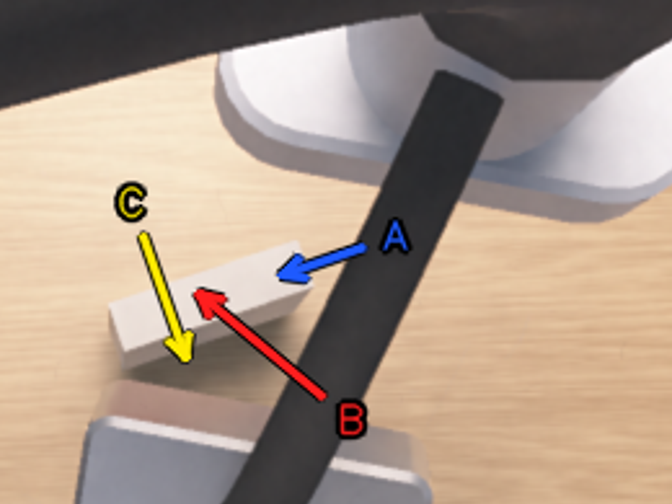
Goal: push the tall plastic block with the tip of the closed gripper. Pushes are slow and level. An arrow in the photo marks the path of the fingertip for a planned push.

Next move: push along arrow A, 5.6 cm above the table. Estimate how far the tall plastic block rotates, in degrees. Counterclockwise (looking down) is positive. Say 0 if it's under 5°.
0

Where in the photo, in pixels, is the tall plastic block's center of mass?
[205, 308]

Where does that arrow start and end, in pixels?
From [362, 247] to [282, 275]
